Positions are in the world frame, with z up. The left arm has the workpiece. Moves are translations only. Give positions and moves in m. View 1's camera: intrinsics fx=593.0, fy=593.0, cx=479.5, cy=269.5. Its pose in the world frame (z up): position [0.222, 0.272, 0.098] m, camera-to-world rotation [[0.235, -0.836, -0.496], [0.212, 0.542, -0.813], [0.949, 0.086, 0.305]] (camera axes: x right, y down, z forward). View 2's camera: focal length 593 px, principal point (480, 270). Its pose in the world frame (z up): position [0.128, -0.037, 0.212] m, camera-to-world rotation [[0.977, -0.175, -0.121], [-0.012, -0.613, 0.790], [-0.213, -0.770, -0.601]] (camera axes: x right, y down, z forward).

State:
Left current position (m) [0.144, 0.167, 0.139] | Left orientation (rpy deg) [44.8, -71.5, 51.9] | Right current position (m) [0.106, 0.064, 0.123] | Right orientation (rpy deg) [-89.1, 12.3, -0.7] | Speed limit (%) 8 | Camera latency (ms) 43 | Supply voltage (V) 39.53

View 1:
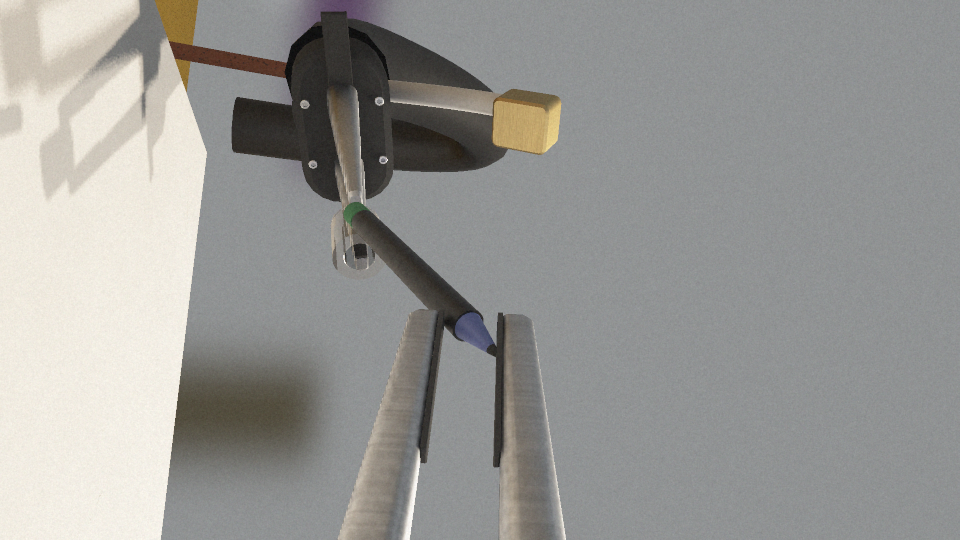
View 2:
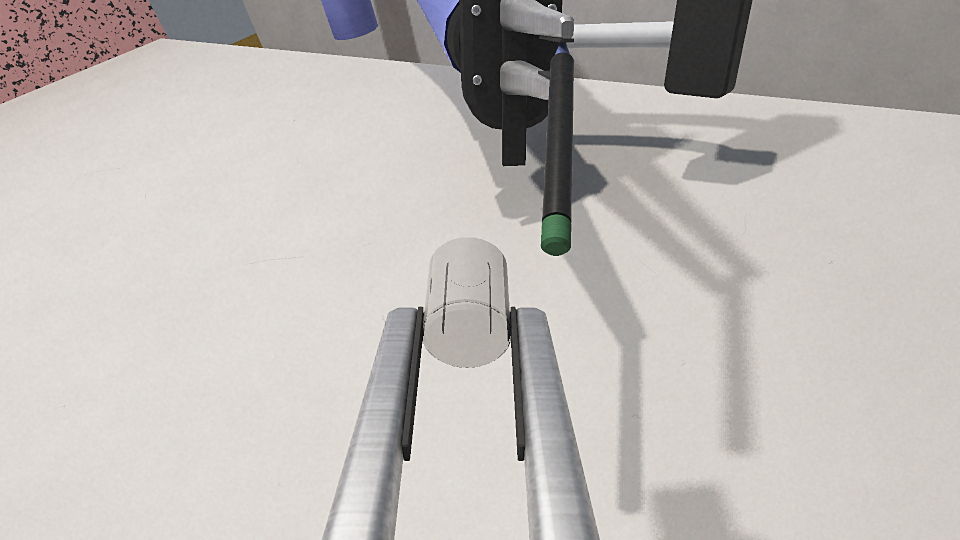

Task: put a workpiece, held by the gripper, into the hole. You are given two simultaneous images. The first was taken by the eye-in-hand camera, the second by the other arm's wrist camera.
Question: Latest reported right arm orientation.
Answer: [-89.1, 12.3, -0.7]

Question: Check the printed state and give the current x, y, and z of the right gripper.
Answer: [0.106, 0.064, 0.123]
